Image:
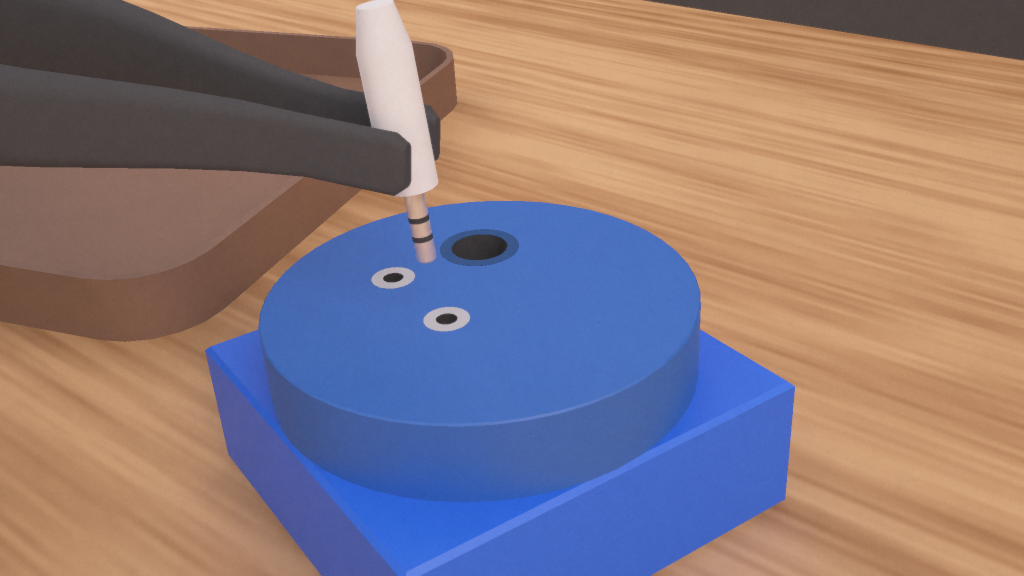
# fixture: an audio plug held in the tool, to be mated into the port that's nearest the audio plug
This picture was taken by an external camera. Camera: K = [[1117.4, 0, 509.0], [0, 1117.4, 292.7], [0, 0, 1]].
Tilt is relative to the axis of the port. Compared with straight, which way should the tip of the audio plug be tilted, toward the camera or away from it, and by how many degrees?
Away from the camera, 3.0°
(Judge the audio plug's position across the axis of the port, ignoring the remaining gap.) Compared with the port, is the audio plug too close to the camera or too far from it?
Too close
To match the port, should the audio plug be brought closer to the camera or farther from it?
Farther
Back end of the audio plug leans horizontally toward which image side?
Left
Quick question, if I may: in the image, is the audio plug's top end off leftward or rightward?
It is off 5.2° leftward.
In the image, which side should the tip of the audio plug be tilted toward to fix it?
Left
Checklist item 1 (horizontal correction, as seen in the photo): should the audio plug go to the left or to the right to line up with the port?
Right
